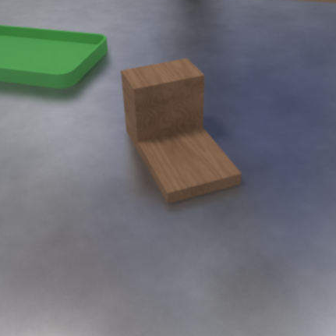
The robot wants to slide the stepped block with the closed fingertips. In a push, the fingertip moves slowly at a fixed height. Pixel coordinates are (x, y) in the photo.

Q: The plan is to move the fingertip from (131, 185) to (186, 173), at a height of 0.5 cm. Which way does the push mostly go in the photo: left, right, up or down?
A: right

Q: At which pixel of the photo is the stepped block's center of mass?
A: (168, 118)

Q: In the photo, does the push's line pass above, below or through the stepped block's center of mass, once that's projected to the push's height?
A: Below it

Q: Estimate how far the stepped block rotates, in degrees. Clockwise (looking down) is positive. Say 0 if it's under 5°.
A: -28
